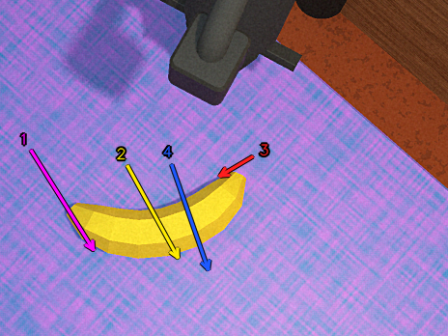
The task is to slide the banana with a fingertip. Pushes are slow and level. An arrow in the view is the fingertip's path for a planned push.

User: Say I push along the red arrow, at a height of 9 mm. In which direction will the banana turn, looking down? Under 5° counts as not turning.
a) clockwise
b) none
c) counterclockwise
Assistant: b
